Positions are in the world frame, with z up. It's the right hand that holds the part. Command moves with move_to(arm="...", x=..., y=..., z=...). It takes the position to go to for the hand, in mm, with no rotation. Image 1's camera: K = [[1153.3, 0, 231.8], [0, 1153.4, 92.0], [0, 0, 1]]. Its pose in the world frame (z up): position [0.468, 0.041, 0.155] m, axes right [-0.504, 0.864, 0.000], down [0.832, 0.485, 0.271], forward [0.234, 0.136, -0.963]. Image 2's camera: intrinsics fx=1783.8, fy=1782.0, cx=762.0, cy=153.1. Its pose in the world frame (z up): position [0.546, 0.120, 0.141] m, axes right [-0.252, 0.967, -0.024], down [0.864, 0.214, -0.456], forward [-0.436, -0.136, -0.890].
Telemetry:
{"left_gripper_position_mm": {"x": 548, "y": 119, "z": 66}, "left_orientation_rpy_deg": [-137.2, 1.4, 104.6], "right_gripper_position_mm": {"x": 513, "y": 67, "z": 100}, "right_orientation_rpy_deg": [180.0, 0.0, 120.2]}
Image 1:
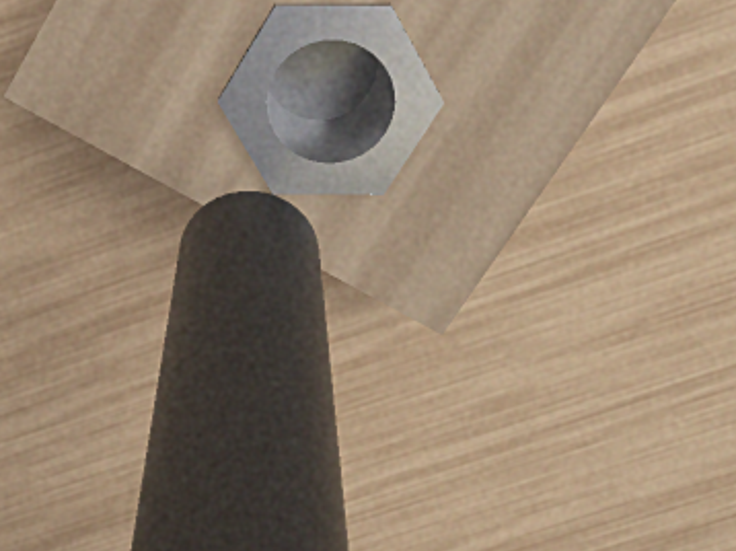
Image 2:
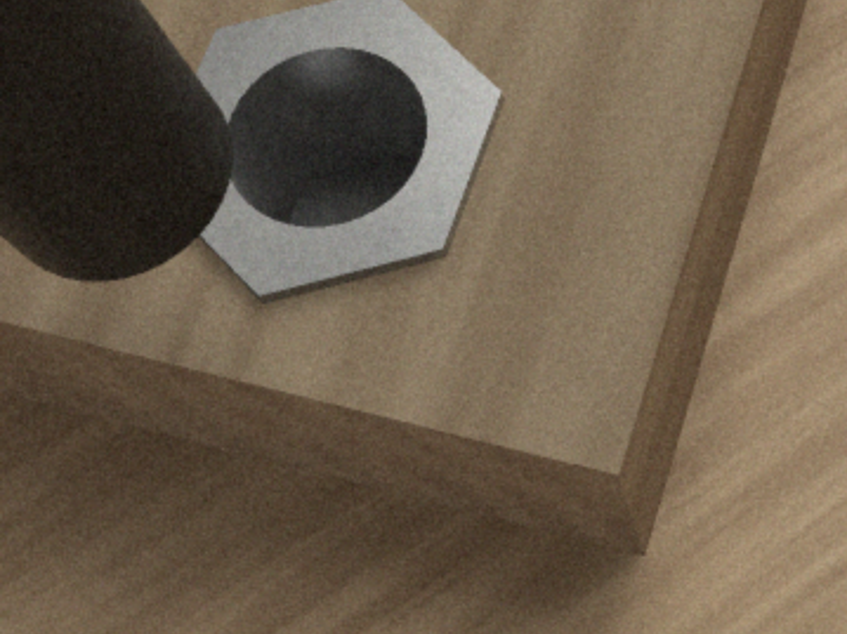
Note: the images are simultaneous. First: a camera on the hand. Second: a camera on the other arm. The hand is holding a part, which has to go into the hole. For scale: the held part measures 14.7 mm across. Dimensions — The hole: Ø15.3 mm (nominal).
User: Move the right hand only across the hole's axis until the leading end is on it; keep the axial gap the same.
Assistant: move_to(arm="right", x=499, y=70, z=100)
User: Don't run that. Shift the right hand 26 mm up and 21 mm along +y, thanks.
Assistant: move_to(arm="right", x=513, y=88, z=126)
